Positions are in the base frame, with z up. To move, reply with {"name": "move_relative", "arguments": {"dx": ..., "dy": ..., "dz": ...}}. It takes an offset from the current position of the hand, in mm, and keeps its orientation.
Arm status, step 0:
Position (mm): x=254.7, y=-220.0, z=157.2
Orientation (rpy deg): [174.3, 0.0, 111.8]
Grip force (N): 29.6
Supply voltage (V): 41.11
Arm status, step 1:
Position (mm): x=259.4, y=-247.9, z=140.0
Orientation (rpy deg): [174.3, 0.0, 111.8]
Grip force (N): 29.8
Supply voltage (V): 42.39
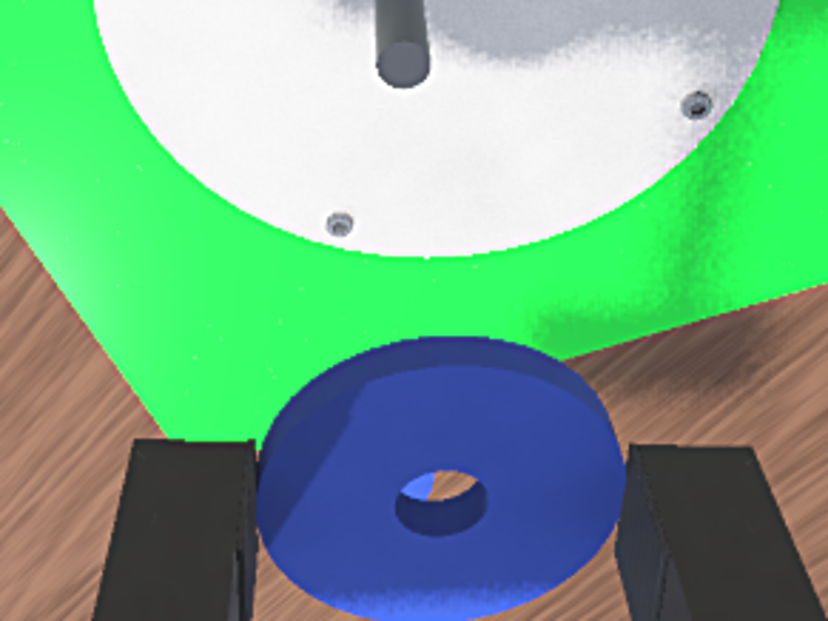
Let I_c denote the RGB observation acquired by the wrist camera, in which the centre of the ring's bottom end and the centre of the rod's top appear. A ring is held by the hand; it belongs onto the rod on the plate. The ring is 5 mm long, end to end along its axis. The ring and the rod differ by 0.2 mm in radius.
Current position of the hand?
x=259.4, y=-247.9, z=140.0
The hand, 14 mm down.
{"name": "move_relative", "arguments": {"dx": 0.0, "dy": 0.0, "dz": -14.0}}
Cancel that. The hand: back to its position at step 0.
{"name": "move_relative", "arguments": {"dx": -4.7, "dy": 27.9, "dz": 17.2}}
